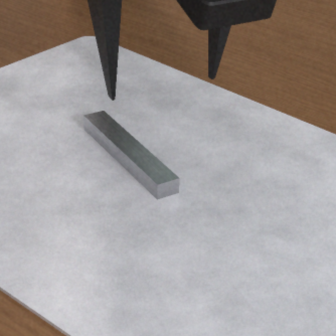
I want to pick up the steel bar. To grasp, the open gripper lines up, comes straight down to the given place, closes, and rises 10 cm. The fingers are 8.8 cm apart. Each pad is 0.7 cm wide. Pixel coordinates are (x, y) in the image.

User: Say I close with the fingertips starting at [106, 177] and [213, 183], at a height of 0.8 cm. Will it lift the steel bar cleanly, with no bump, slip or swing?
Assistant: No.
